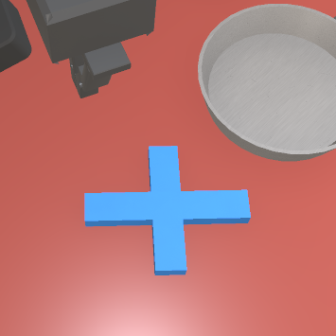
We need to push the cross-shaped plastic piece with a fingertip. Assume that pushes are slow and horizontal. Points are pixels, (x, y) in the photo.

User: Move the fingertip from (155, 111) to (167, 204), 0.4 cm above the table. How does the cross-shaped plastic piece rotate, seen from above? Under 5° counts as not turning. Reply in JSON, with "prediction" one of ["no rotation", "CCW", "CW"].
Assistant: {"prediction": "no rotation"}
